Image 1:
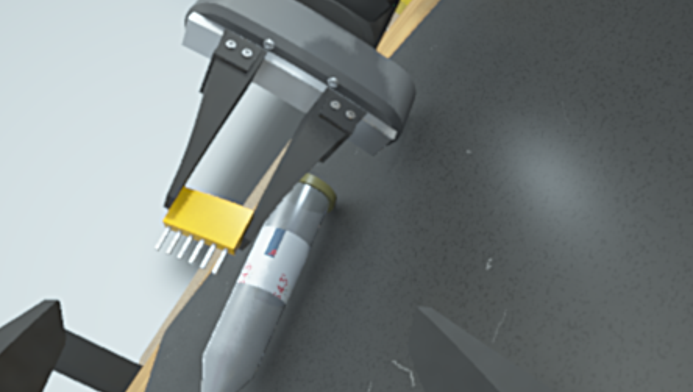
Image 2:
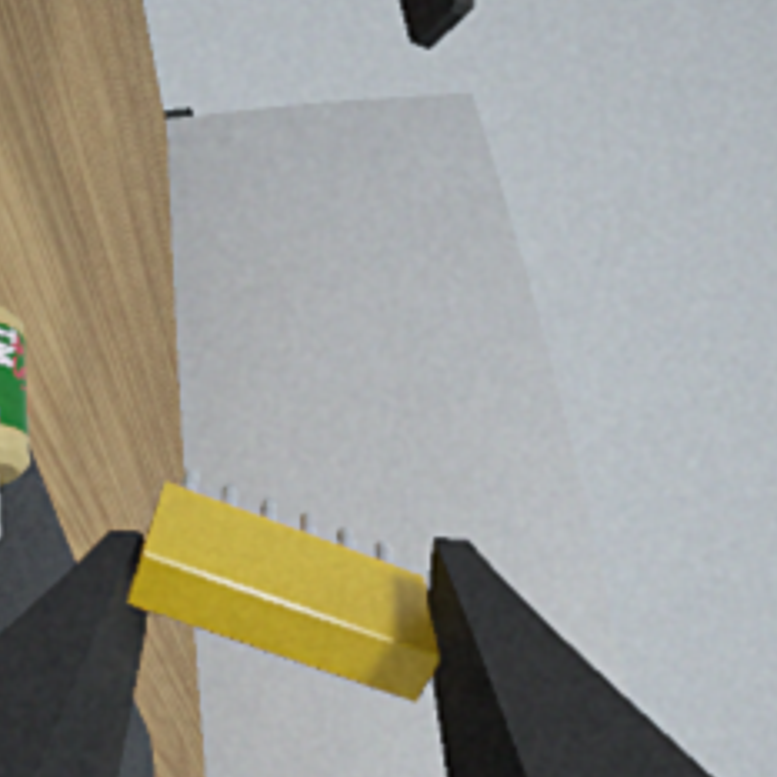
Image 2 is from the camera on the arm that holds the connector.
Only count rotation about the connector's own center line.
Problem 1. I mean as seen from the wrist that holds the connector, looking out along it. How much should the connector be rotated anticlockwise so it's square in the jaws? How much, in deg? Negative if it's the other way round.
21

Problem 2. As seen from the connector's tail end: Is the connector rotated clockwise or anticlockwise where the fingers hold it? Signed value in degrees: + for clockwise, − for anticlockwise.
21

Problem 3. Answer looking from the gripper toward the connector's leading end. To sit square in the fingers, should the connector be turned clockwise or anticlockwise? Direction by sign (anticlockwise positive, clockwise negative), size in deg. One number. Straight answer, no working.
21

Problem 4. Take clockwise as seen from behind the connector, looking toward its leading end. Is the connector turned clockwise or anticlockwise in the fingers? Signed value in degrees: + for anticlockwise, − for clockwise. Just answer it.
-21
